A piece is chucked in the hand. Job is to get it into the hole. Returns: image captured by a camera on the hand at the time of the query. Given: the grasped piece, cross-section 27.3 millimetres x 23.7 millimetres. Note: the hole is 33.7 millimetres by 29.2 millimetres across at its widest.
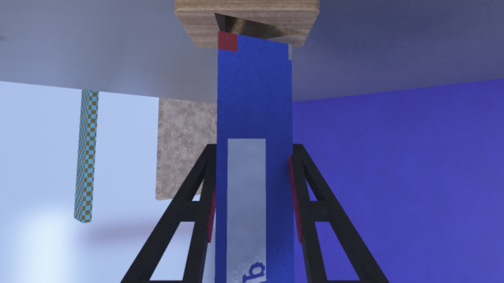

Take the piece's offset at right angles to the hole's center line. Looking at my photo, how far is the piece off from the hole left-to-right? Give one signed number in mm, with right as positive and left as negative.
-1 mm
